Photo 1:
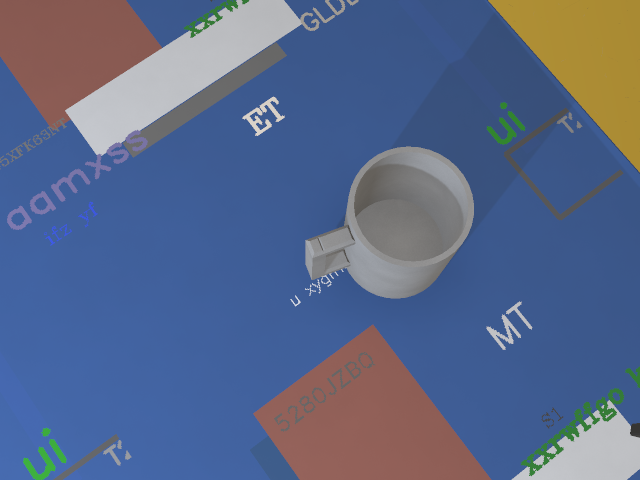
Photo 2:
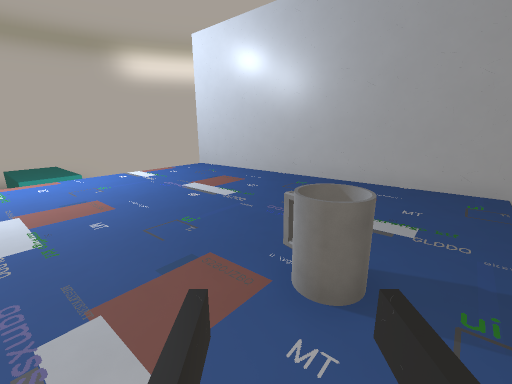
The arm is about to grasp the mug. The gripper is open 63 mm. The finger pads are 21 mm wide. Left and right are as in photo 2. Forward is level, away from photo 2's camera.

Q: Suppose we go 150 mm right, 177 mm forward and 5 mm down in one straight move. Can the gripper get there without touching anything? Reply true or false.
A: false
